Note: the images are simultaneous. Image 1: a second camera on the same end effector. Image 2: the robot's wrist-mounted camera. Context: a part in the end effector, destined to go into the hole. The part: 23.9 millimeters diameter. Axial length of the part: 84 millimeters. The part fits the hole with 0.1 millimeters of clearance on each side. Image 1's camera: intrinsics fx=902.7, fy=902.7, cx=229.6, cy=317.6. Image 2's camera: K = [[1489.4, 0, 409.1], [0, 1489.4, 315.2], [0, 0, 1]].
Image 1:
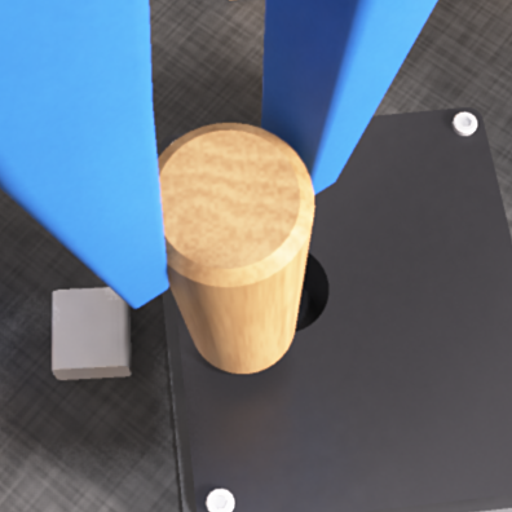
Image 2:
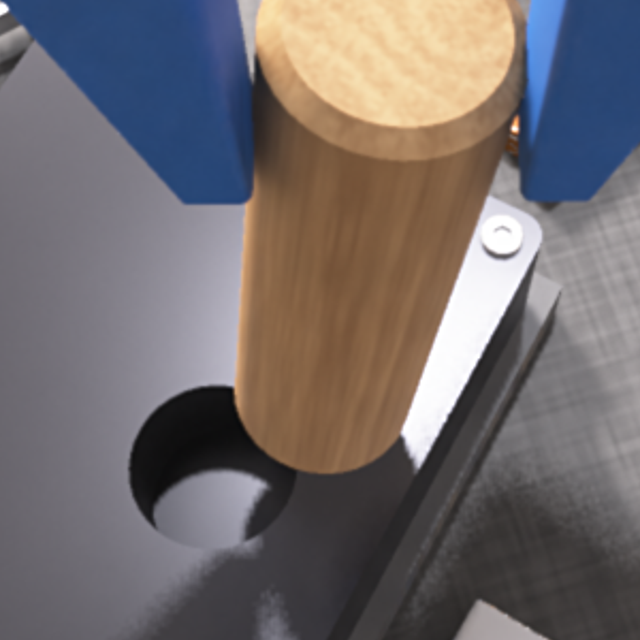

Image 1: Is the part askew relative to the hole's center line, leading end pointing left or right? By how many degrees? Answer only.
2° right

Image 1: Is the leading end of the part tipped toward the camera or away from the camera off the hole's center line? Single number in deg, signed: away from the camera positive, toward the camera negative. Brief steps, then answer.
If it were straight, the part would be seen about 19° from end-on
It's seen about 12° from end-on
Its back end leans 19 - 12 = 7° toward the camera, so its leading end points away from the camera
Answer: +7

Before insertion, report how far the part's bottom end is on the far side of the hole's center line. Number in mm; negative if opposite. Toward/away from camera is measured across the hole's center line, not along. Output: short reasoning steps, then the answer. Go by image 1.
Image 1: leading end at (242, 323), hole at (280, 287)
Image 2: leading end at (323, 394), hole at (213, 465)
Let g be the gap along the axis, d the offset away from image 1's camera, and s the offset to the right in image 1
s ≈ -7.8 mm
In image 1 it looks -9.3 mm out along the axis: 0.37 g + 0.93 d + 0.04 s = -9.3
In image 2 it looks 2.4 mm out along the axis: 0.27 g - 0.36 d + 0.89 s = 2.4
Solving: g = 14.2 mm, d = -15.3 mm
Answer: -15.3

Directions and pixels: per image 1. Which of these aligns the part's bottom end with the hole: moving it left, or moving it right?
right
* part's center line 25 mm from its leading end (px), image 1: (239, 297)
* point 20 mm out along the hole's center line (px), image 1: (286, 255)
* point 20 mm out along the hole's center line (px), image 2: (195, 427)
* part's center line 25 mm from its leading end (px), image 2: (338, 317)
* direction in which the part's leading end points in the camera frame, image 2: [-0.13, 0.42, 0.90]
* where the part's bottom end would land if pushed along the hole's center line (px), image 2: (327, 423)
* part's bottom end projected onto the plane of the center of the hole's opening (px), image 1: (241, 342)

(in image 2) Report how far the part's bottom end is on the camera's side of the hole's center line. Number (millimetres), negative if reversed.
-1.1

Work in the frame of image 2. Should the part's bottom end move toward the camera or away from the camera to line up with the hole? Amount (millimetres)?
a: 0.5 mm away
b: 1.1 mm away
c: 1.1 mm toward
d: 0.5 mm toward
c
